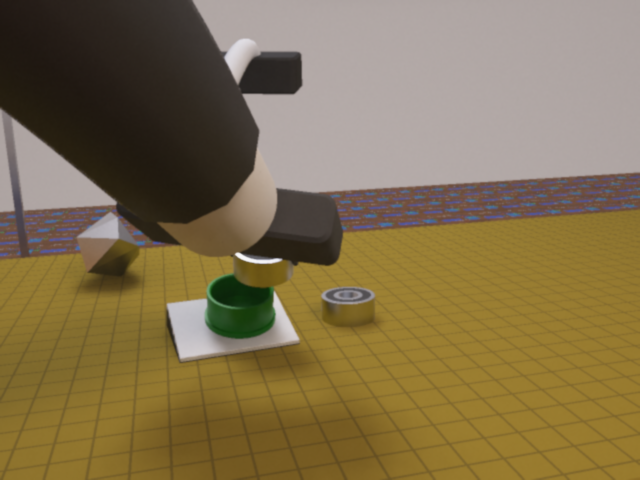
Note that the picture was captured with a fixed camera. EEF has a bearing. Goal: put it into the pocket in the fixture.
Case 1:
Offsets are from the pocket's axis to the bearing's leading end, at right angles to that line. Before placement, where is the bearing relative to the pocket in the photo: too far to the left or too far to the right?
It's too far to the right.

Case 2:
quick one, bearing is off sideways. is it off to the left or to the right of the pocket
to the right

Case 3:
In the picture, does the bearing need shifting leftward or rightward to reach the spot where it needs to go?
It needs shifting leftward.

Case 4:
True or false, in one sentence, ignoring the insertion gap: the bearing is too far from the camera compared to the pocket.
False, it is not too far from the camera.
